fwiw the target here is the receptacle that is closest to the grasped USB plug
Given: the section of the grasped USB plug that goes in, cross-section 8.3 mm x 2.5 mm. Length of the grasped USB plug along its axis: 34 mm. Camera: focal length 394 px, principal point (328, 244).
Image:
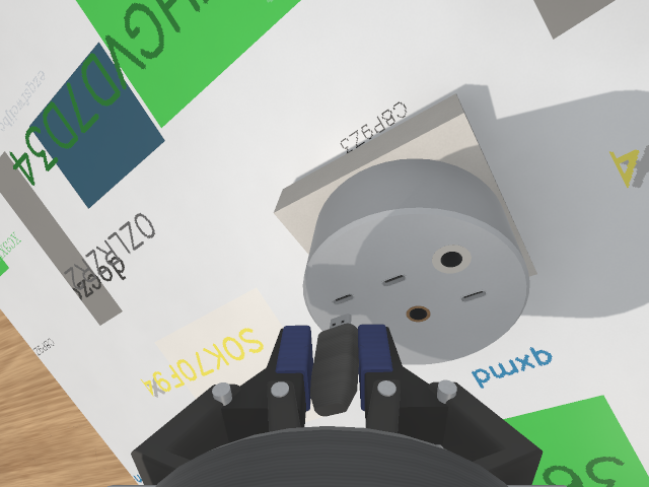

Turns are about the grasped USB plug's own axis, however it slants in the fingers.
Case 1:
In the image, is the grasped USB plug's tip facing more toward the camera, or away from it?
away

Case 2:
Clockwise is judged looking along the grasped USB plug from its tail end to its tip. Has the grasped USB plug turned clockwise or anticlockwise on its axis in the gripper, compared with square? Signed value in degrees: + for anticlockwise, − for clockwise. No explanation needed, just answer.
31
